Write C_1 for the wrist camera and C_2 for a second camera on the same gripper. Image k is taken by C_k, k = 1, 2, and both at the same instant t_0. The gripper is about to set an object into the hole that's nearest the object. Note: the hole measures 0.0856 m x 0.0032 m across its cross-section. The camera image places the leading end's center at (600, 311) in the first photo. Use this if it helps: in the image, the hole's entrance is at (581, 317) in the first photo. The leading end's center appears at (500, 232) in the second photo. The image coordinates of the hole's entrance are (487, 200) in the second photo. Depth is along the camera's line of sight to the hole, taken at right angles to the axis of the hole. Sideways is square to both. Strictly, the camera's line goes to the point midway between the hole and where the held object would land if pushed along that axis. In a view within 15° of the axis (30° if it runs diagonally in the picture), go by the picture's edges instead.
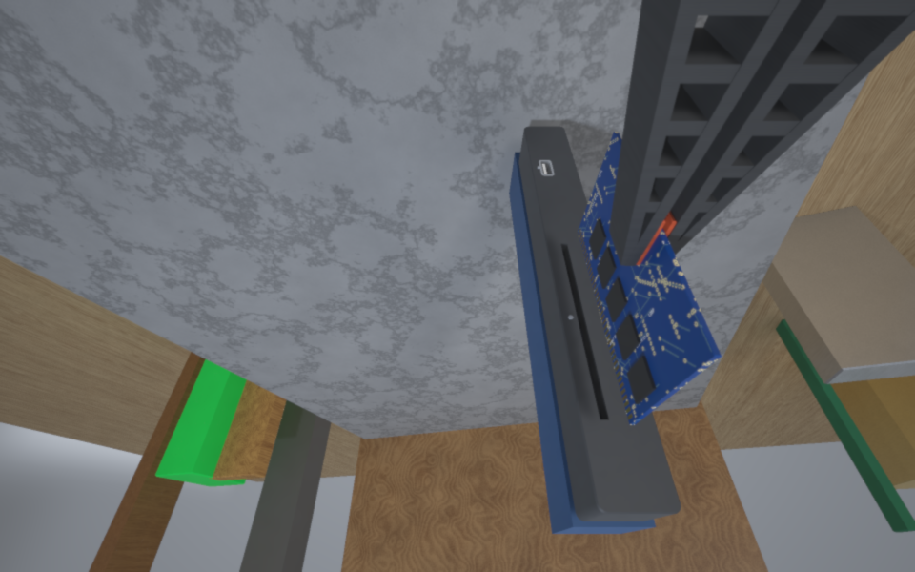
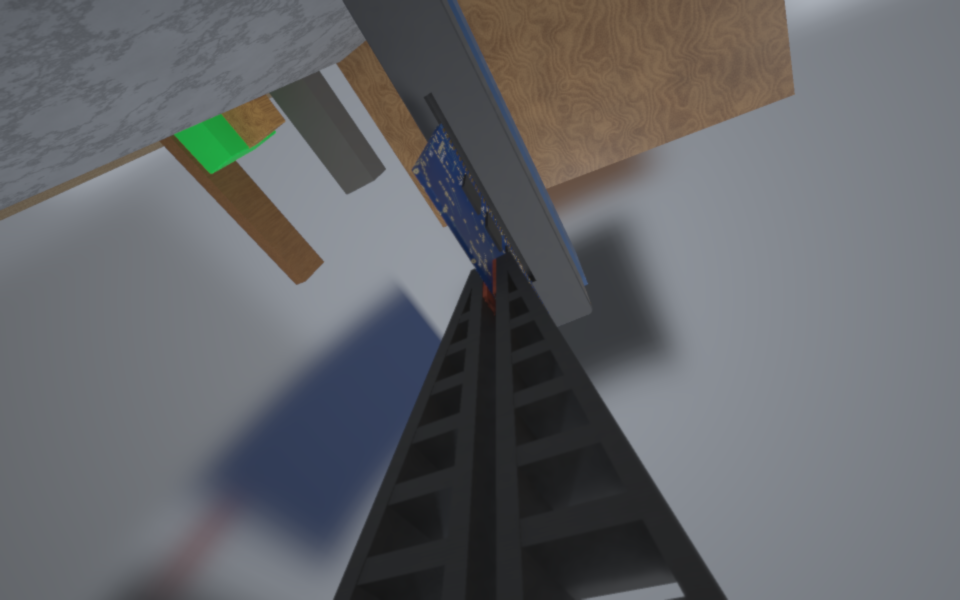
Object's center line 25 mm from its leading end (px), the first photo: (624, 269)
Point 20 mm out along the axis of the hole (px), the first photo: (594, 289)
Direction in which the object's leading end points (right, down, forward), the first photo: [0.00, 0.60, 0.80]
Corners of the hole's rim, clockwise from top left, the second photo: (424, 98), (431, 93), (536, 279), (529, 282)
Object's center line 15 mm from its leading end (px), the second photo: (501, 250)
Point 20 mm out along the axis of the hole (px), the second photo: (486, 220)
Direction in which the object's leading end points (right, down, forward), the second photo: [0.02, -0.56, 0.83]
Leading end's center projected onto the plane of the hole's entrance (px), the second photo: (499, 214)
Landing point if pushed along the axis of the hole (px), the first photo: (588, 333)
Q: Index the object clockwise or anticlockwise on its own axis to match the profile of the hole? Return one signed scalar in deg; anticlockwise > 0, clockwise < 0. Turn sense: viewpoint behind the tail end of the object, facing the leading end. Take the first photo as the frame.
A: 0
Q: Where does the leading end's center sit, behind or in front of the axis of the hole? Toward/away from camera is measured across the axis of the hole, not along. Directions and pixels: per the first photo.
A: In front
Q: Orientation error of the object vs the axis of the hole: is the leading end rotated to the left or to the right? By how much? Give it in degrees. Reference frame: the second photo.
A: 0°
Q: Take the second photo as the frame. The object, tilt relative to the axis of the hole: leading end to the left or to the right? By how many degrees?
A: 0°
